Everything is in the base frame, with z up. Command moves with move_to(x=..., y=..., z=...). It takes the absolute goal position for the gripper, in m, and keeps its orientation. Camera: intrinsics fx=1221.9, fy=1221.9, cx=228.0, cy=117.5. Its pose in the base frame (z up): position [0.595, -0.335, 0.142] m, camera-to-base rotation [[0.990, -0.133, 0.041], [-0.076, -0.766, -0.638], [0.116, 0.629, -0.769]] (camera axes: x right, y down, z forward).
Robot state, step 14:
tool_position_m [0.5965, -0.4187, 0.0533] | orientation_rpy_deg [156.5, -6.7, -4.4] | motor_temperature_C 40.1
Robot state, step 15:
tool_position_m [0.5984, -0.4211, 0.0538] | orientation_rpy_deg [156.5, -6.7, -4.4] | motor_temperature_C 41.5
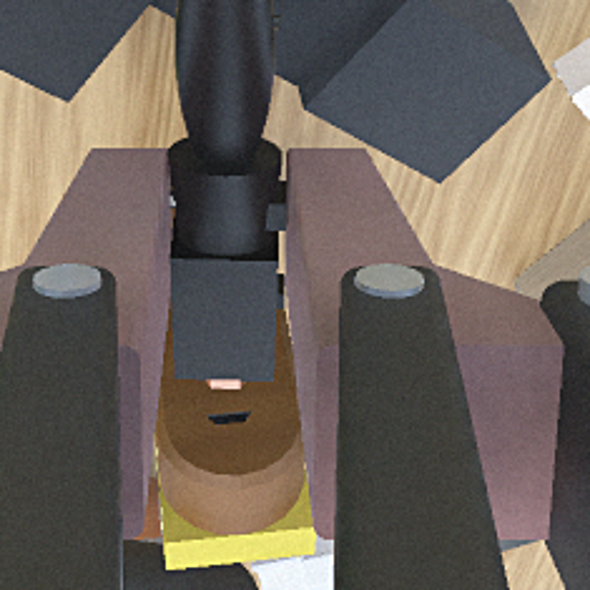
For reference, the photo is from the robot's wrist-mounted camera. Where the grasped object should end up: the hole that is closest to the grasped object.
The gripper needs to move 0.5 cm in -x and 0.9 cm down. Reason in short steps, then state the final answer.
Now at [0.5984, -0.4211, 0.0538]
Move by [-0.0050, 0.0000, -0.0090]
x: 0.5984 - 0.0050 = 0.5934
y: -0.4211 + 0.0000 = -0.4211
z: 0.0538 - 0.0090 = 0.0448
Answer: move_to(x=0.5934, y=-0.4211, z=0.0448)

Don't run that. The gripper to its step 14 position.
move_to(x=0.5965, y=-0.4187, z=0.0533)
